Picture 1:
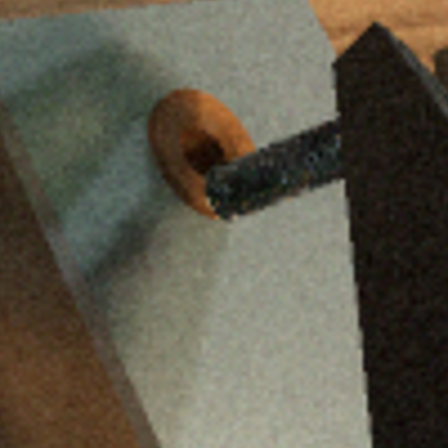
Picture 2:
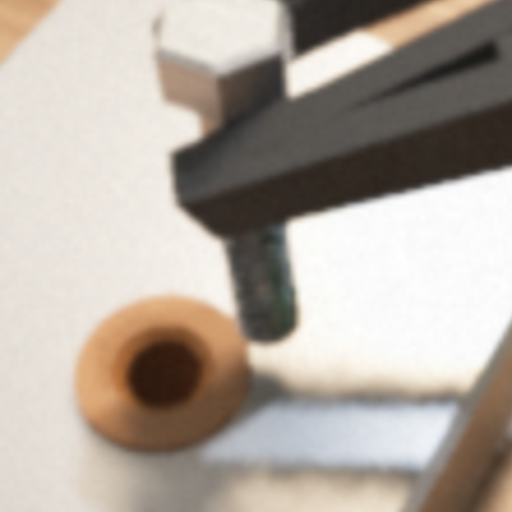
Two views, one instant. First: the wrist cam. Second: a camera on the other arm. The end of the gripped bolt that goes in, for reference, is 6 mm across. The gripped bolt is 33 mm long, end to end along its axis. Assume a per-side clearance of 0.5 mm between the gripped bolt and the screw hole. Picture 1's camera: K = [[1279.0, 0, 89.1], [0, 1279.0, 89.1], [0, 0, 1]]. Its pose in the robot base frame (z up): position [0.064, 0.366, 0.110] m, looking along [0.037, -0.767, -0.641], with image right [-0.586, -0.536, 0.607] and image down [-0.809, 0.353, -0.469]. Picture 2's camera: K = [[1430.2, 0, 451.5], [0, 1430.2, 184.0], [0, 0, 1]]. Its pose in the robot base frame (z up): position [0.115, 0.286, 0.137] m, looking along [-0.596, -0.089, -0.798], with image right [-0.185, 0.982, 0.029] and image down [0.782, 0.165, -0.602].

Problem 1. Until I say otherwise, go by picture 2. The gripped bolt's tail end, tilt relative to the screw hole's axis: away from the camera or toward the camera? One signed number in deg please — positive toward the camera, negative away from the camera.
-10
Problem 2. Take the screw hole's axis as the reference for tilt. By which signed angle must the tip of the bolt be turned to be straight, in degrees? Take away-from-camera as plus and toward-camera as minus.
+10°
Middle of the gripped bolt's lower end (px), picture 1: [219, 195]
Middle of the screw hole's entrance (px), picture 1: [210, 150]
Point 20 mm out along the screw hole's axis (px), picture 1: [341, 64]
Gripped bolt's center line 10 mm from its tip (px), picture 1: [299, 164]
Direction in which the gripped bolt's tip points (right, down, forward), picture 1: [-0.74, 0.36, 0.57]
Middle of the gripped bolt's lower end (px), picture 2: [270, 323]
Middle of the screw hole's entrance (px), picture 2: [162, 367]
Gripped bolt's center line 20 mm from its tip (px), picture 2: [241, 155]
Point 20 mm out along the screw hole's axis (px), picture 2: [129, 240]
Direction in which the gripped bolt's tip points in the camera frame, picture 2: [0.02, 0.73, 0.68]
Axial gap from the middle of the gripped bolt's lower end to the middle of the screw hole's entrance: 4.5 mm
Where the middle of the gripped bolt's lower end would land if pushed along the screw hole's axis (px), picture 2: [273, 349]
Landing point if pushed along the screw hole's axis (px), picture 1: [191, 213]
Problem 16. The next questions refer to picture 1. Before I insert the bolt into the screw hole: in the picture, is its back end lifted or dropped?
Dropped
